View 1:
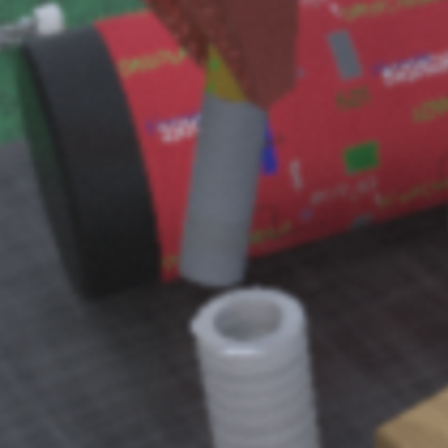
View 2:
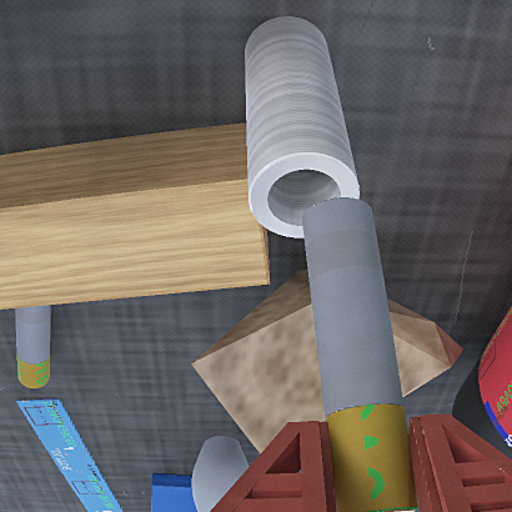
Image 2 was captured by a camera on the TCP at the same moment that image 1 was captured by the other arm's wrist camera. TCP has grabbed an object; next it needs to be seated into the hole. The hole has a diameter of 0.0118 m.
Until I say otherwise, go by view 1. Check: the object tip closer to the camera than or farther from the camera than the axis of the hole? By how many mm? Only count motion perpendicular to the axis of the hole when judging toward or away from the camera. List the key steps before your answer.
View 1: tip at (210, 274), hole at (248, 318)
View 2: tip at (336, 214), hole at (304, 198)
Let g be the gap along the axis, d the offset away from view 1's camera, and s the offset to the right in view 1
s ≈ -5.0 mm
In view 1 it looks 8.0 mm out along the axis: 0.82 g + 0.58 d + 0.01 s = 8.0
In view 2 it looks 4.5 mm across the axis (right is positive): 0.86 d - 0.51 s = 4.5
Solving: g = 8.2 mm, d = 2.3 mm
=> 2.3 mm farther

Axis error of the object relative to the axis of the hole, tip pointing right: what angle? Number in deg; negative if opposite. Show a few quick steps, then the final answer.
Tip at (210, 274)
30 mm back along its center line: (236, 95)
If it were straight, that would be at (185, 108)
The difference has a component of 53.1 px right
At about 6.57 px/mm, that's 53.1 / 6.57 = 8.1 mm
Its rear end leans asin(8.1 / 30) = 16° that way, so its tip points left
=> -16

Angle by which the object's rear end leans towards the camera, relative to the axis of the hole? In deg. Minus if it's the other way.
-10
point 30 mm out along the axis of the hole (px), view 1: (226, 158)
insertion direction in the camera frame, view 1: [0.07, 0.86, 0.51]
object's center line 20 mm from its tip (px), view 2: (355, 341)
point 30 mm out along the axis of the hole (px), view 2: (321, 347)
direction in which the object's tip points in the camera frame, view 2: [-0.09, -0.90, 0.42]
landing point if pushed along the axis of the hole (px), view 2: (331, 180)
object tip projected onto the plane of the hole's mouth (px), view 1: (216, 315)
